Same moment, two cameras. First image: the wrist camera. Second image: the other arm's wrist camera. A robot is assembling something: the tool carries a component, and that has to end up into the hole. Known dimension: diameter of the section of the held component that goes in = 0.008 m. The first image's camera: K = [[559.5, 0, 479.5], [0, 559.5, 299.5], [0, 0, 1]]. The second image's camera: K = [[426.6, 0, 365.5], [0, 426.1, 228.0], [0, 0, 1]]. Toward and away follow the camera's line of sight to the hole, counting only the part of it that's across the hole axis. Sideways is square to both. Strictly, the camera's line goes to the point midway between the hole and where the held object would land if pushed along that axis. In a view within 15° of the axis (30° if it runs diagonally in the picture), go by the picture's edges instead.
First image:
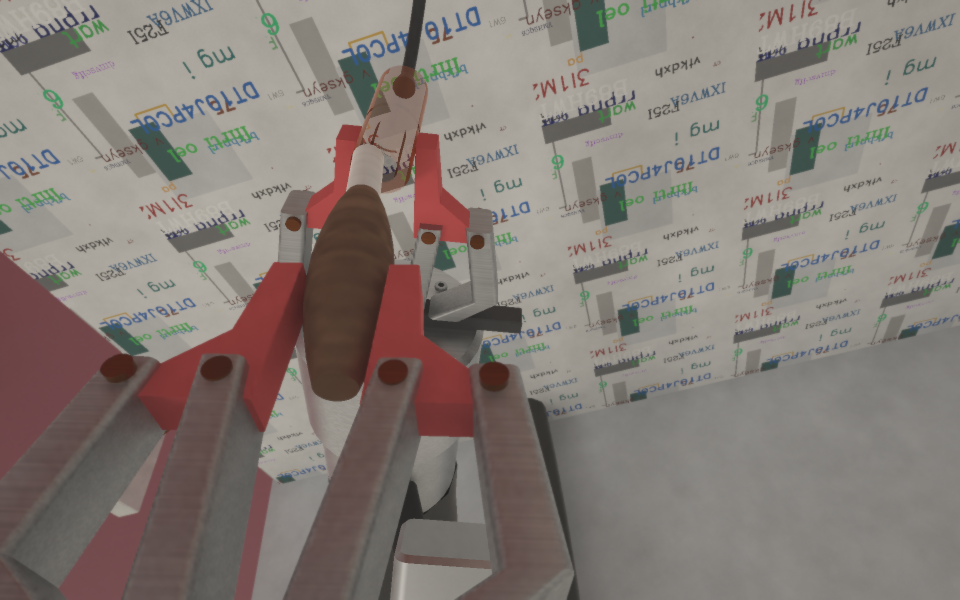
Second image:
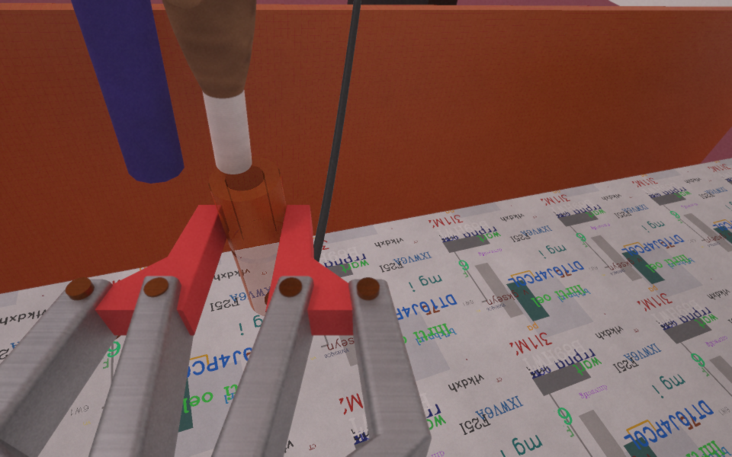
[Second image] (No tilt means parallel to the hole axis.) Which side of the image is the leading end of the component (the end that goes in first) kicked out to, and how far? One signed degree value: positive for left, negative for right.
6°

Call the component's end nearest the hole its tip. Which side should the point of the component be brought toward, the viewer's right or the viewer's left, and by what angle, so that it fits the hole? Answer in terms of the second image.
The viewer's right, 6°

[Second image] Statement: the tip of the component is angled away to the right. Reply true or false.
false

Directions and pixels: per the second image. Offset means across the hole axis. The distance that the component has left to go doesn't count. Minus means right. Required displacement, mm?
-1.4 mm

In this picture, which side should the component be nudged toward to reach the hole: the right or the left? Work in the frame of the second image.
It should be nudged toward the right.

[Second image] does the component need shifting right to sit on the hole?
yes

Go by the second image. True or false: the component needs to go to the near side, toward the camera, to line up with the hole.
True

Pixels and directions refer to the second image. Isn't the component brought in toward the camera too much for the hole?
No

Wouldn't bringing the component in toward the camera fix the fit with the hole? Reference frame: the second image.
Yes
